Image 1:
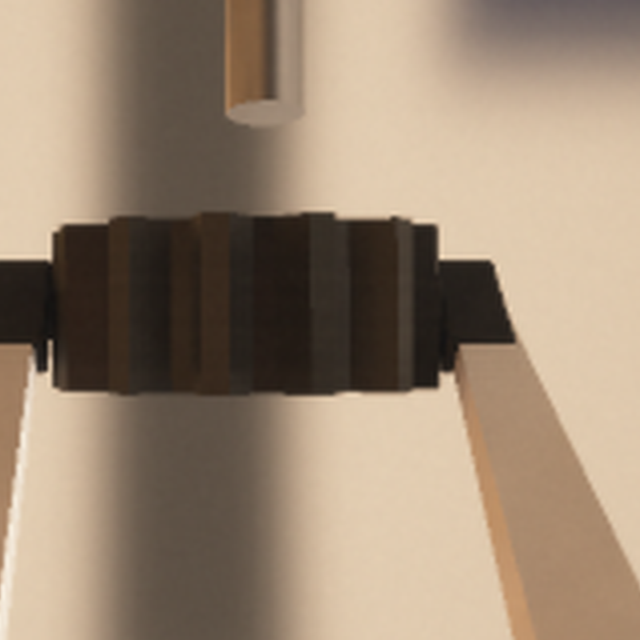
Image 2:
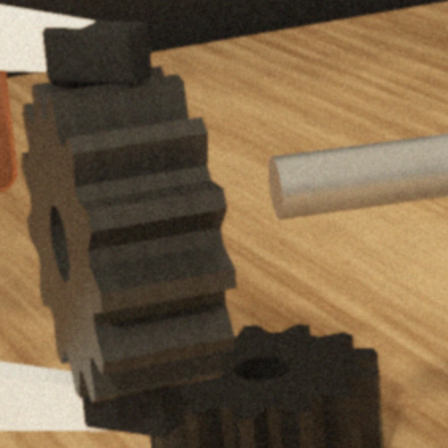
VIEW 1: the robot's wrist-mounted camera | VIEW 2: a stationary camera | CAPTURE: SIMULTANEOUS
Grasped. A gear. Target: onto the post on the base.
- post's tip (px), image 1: (265, 113)
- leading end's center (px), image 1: (243, 232)
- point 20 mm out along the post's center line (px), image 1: (267, 248)
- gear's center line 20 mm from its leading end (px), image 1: (243, 369)
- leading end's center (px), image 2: (185, 222)
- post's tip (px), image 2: (275, 188)
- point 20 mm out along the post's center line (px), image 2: (164, 203)
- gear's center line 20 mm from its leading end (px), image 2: (73, 241)
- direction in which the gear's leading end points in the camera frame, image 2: [0.94, -0.16, 0.31]
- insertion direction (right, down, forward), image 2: [0.97, -0.13, 0.19]
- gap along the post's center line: 17.0 mm
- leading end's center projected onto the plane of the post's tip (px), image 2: (279, 209)
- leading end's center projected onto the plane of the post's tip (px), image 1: (242, 119)
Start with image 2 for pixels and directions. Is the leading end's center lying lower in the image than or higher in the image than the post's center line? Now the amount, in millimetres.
lower, 3.8 mm
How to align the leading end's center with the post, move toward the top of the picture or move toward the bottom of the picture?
up
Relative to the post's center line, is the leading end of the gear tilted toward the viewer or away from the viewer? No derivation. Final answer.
away
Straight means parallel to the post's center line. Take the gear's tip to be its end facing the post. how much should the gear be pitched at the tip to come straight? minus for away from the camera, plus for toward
+7°
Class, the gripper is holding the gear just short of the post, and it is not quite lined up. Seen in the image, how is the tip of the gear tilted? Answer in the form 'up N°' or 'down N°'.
up 2°
